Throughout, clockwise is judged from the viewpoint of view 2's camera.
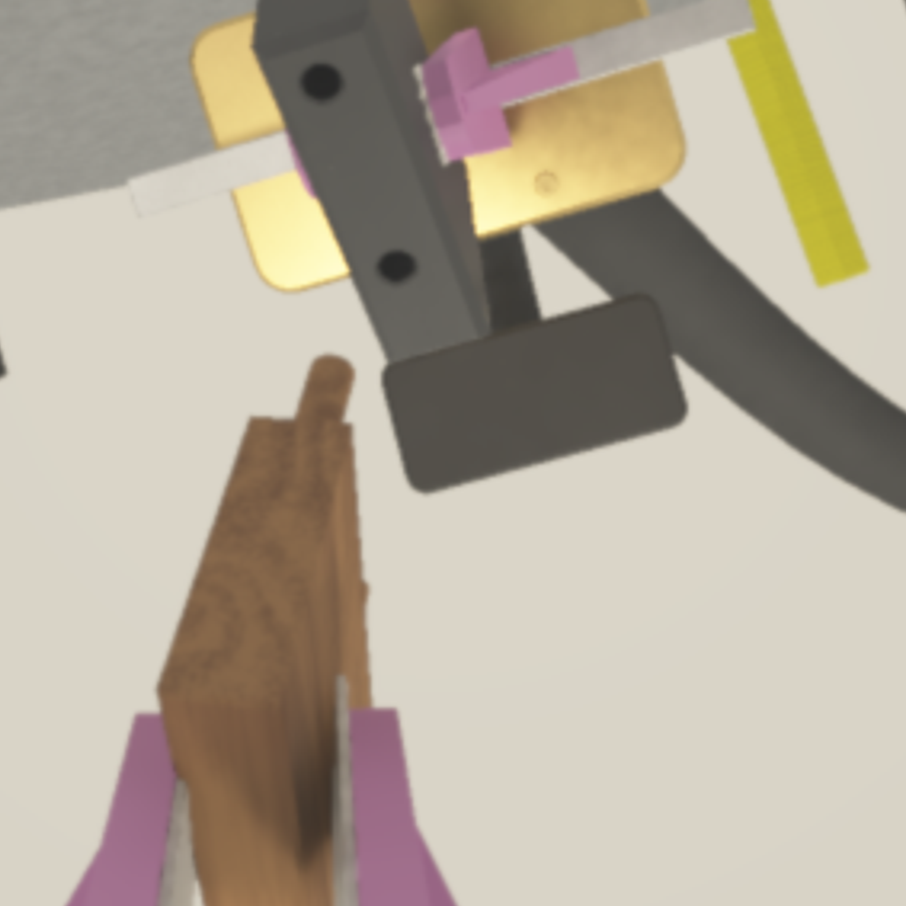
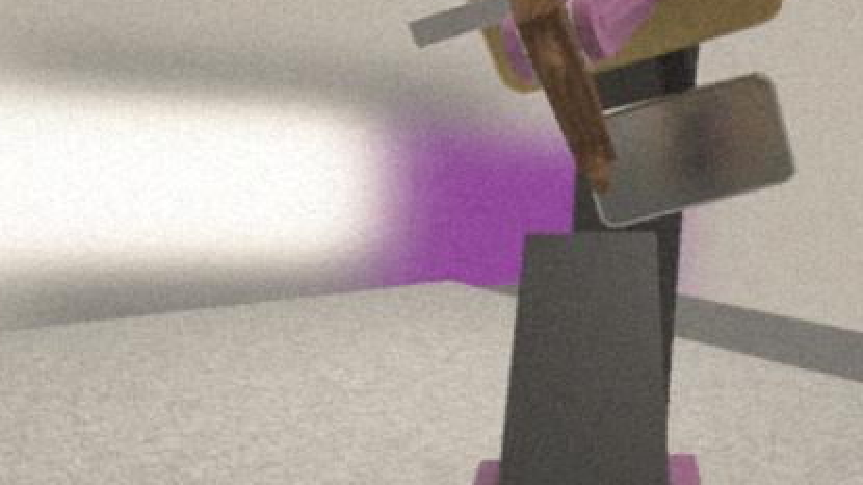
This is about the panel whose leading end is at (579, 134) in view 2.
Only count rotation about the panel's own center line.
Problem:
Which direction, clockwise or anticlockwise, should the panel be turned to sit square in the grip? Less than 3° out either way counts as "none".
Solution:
anticlockwise
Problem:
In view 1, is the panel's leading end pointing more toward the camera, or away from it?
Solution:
away
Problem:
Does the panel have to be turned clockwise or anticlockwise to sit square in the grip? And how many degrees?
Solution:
anticlockwise, 5°
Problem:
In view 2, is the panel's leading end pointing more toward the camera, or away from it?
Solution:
toward
